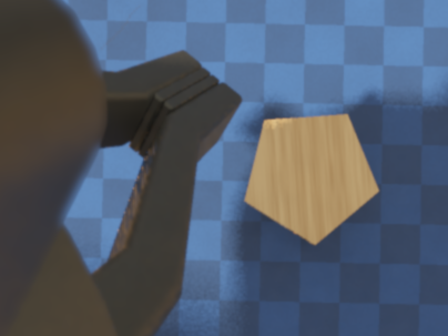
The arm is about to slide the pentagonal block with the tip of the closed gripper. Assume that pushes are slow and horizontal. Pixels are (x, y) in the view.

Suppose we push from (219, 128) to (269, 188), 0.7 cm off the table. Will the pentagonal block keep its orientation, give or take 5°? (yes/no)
no
